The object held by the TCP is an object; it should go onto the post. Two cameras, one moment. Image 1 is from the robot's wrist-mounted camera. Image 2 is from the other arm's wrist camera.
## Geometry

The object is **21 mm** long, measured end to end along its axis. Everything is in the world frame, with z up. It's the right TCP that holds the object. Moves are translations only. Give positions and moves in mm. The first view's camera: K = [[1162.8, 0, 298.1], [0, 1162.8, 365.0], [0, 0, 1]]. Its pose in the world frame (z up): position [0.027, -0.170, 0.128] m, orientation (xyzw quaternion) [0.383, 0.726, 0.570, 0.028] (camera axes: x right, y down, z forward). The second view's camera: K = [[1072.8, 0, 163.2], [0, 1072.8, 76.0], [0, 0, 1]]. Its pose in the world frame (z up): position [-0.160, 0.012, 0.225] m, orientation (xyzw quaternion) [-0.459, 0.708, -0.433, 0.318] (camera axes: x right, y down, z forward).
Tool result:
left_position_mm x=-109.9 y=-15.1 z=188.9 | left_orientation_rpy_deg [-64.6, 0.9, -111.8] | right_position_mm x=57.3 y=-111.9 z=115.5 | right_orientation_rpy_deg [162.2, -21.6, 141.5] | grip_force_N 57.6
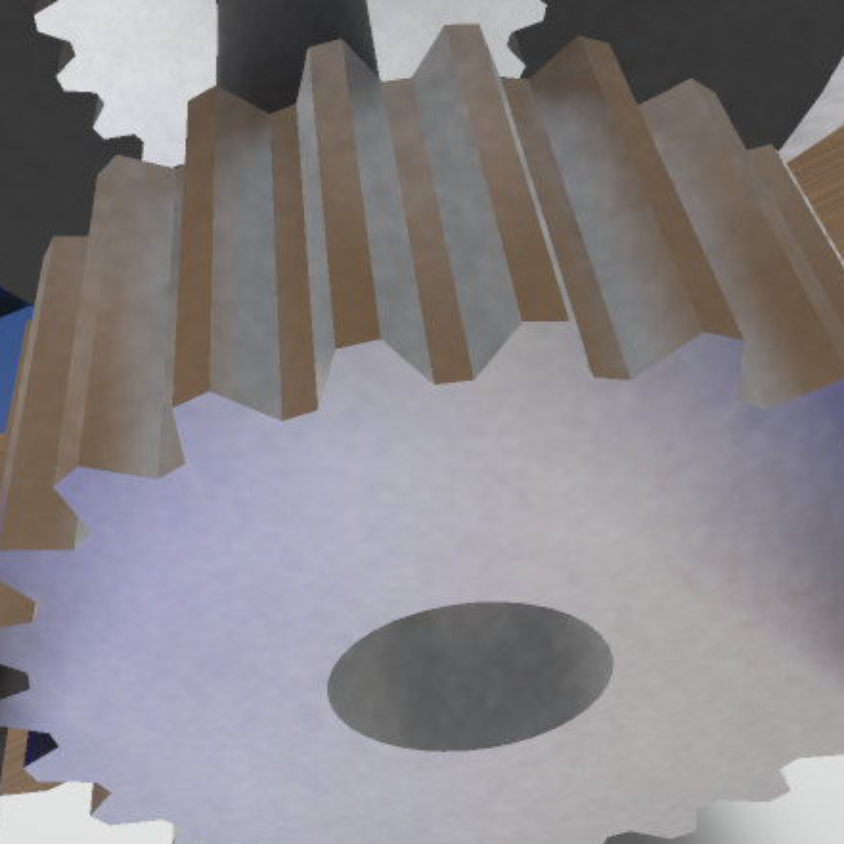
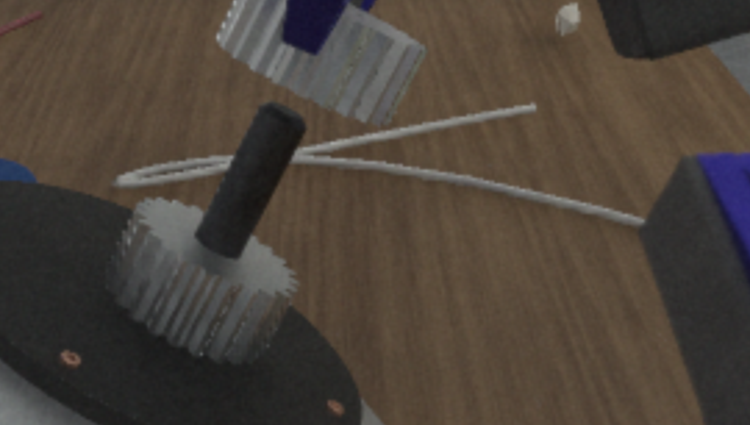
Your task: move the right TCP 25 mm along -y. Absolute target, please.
x=57.3 y=-136.9 z=115.5
